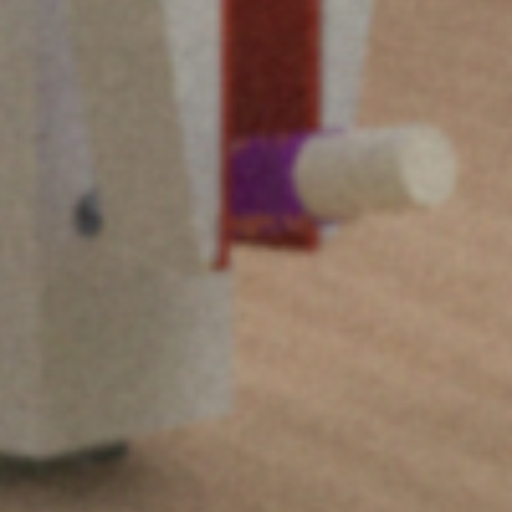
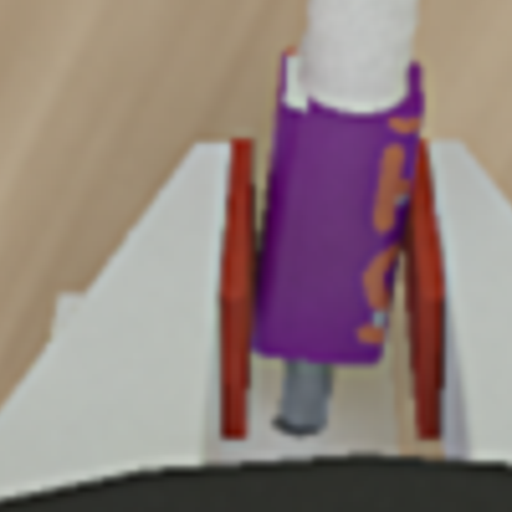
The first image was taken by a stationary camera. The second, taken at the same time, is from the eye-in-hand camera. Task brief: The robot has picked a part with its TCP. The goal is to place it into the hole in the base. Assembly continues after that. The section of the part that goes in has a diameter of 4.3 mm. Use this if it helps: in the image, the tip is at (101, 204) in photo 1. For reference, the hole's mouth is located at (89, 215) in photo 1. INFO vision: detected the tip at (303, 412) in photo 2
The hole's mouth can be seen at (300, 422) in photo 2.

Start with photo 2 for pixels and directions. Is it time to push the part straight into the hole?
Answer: Not yet. Tilt the part's tail end 6° left and 11° away from the camera, pivoting on its tip. Shift the part 1.4 mm away from the camera. Then guide it straight in.
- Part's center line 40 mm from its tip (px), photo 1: (368, 173)
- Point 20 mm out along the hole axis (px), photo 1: (236, 235)
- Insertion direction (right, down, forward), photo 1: [-0.82, -0.14, 0.56]
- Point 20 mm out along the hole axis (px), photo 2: (300, 215)
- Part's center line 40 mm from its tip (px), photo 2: (362, 16)
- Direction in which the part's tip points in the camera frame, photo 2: [-0.11, 0.91, 0.40]
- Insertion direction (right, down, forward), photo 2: [0.00, 0.98, 0.22]
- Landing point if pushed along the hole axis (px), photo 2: (303, 430)
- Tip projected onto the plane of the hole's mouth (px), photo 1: (88, 202)

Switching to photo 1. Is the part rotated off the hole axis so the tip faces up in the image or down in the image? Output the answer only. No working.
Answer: Down

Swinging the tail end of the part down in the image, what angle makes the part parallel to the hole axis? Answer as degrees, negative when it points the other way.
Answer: 9
